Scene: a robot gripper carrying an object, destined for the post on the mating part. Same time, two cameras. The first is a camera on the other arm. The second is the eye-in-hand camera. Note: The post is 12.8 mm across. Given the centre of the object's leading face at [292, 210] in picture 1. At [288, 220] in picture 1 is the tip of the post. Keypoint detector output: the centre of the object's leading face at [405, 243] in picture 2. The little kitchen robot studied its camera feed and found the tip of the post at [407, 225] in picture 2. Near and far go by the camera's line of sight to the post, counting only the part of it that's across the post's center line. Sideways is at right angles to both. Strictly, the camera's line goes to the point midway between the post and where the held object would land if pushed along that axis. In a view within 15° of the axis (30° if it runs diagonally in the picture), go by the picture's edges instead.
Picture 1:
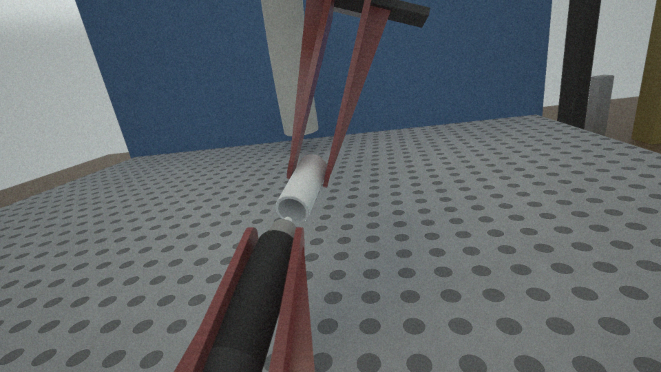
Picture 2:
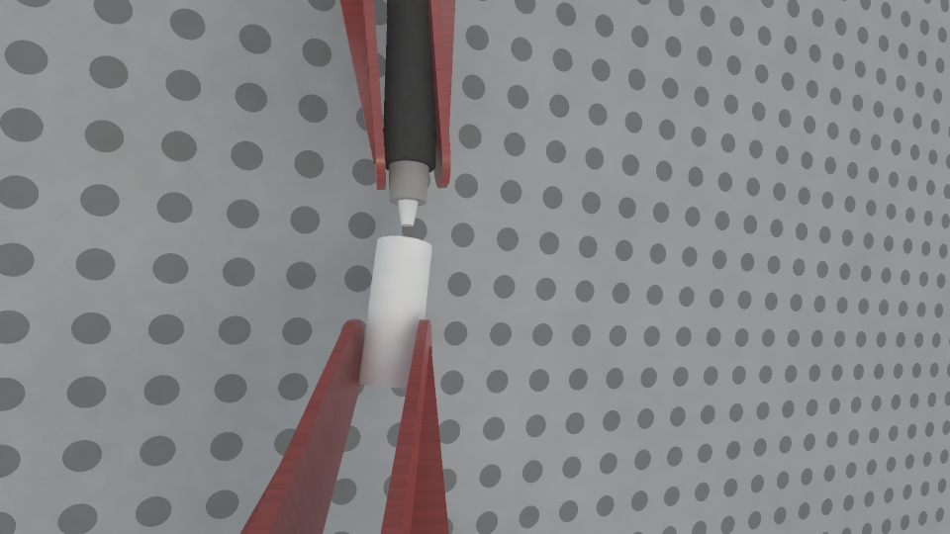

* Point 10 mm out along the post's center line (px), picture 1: [292, 208]
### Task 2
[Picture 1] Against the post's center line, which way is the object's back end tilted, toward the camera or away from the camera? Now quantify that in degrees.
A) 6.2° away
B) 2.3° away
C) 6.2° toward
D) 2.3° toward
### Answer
C
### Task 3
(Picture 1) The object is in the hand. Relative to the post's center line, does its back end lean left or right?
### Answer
Right
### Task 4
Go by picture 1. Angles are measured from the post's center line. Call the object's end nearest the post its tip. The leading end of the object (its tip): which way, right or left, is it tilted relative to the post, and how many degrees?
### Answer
Left, 3.1°
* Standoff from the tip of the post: 6.0 mm
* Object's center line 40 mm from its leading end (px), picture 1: [312, 169]
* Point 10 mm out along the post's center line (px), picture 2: [406, 256]
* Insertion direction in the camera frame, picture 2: [0.01, -0.99, 0.12]
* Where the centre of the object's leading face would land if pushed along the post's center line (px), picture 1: [289, 217]
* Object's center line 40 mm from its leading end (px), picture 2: [389, 375]
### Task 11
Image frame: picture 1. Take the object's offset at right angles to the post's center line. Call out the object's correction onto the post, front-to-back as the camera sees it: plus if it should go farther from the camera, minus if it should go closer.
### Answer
+1.6 mm
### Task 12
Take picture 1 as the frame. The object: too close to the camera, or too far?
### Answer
Too close
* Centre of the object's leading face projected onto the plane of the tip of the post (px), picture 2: [405, 224]
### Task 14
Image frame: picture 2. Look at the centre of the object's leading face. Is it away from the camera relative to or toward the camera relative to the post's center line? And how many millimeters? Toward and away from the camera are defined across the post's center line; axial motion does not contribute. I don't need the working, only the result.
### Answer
Toward, 1.5 mm
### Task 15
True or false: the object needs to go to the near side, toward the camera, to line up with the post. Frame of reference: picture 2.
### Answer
False
